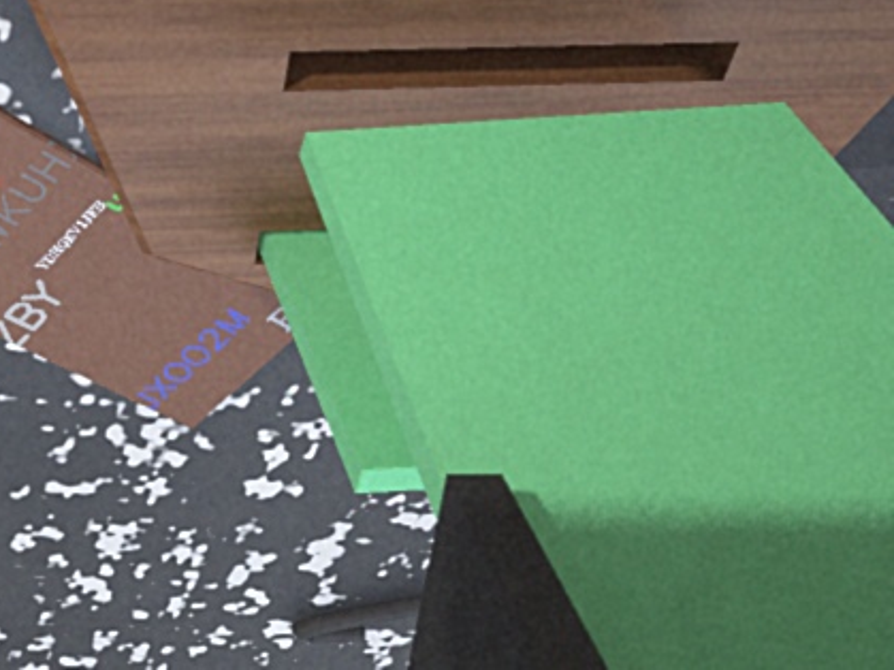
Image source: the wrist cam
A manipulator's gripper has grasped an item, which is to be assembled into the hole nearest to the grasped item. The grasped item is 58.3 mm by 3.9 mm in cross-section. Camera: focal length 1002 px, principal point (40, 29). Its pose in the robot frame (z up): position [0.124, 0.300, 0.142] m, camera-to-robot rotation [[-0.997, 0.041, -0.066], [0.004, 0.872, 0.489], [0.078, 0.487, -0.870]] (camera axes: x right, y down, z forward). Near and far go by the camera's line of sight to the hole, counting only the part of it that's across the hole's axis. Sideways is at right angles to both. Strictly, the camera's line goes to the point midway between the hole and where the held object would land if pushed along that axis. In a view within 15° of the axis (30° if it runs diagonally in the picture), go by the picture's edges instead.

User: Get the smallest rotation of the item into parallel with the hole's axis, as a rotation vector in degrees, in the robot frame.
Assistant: [14, 2, 0]

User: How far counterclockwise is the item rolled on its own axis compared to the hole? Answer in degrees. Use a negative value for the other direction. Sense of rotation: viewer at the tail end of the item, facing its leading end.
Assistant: 1

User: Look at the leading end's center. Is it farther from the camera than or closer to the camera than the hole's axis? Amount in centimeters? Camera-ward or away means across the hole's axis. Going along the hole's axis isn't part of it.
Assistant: Closer, 0.34 cm

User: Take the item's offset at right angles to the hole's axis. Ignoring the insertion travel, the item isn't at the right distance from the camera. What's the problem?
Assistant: It's too close to the camera.

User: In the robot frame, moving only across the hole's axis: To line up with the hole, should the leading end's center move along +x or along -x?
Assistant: -x

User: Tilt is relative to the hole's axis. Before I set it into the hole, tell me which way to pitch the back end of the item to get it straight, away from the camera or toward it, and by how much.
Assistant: Toward the camera by 11°

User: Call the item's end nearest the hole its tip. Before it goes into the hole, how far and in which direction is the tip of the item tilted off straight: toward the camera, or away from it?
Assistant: 11° toward the camera

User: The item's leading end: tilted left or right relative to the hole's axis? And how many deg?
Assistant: Right, 9°

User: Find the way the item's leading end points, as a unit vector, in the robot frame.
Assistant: [0.03, -0.24, -0.97]

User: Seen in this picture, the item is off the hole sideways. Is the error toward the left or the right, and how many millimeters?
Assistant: Toward the left, 2.1 mm

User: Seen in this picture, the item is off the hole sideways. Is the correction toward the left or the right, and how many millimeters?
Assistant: Toward the right, 2.1 mm
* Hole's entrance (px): (512, 66)
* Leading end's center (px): (543, 126)
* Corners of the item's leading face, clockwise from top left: (305, 131), (783, 101), (765, 122), (298, 153)
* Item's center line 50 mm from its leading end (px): (832, 593)
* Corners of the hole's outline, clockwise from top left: (289, 51), (739, 41), (723, 80), (282, 91)
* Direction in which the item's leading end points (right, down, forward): [-0.10, -0.68, 0.72]
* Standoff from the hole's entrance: 1.47 cm
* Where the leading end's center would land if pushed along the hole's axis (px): (485, 62)
